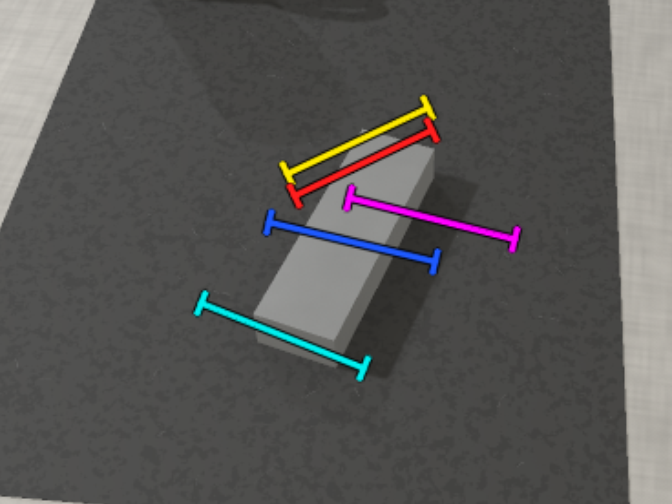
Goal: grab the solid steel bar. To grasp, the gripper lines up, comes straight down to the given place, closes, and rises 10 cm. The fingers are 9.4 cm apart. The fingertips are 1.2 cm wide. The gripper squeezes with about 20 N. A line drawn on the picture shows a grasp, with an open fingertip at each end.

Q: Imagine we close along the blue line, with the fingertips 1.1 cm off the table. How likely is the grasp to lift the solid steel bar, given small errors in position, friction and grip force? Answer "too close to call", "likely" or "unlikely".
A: likely
